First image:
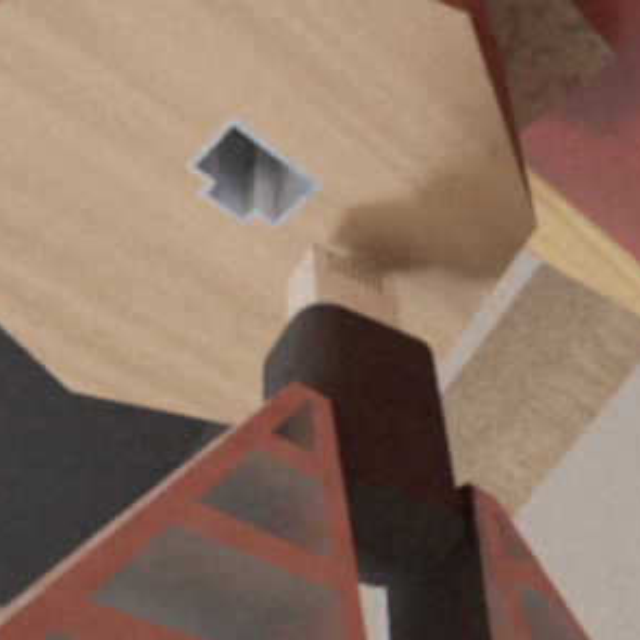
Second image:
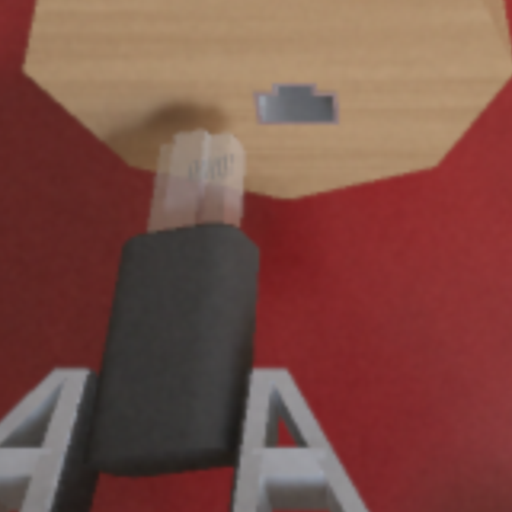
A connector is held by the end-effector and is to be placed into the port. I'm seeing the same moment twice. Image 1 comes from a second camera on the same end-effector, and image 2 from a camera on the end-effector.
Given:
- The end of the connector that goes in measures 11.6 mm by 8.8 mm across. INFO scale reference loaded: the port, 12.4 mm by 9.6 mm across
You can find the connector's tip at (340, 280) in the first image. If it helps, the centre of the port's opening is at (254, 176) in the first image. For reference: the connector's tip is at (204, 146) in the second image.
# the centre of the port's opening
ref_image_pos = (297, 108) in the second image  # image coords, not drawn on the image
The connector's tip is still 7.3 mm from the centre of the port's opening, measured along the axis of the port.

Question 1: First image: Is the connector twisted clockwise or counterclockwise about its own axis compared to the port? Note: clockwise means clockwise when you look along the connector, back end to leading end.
counterclockwise
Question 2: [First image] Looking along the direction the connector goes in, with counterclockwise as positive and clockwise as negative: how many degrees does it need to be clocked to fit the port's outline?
-14°
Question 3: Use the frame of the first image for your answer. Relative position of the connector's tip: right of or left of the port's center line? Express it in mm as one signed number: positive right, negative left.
+10
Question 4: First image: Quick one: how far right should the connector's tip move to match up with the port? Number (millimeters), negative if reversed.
-10
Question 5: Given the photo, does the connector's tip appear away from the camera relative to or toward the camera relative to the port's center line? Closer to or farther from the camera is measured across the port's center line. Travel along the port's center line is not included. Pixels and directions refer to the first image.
away
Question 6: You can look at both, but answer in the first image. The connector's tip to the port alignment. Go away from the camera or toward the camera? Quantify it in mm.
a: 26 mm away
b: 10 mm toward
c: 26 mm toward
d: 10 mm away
b
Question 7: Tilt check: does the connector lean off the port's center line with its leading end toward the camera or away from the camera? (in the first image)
away
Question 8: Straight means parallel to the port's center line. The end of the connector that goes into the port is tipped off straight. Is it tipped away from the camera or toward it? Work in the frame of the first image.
away
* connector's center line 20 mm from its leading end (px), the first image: (350, 392)
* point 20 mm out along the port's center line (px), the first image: (250, 296)
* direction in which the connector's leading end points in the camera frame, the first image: [-0.03, -0.78, 0.63]
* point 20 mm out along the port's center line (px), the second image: (285, 225)
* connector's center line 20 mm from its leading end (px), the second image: (188, 282)
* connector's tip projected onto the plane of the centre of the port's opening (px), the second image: (212, 106)
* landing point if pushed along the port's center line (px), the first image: (339, 240)
